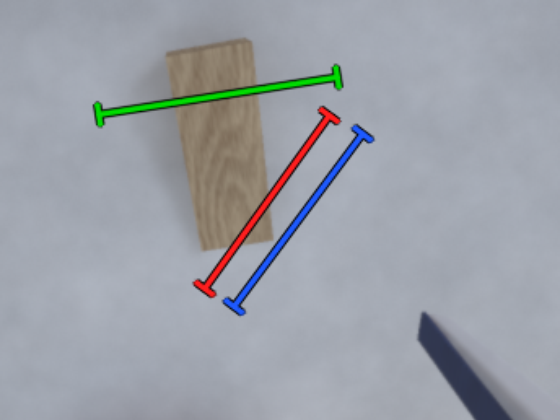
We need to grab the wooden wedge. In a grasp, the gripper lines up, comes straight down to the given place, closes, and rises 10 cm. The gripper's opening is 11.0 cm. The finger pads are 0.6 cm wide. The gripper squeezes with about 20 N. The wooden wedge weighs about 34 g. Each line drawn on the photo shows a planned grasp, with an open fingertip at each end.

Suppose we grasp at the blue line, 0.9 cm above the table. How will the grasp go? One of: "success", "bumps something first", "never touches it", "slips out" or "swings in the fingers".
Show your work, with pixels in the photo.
Open fingertips: (234, 306) and (362, 133)
Way in: clear.
Between the pads: nothing. They close 0.6 cm short of it.
Answer: never touches it
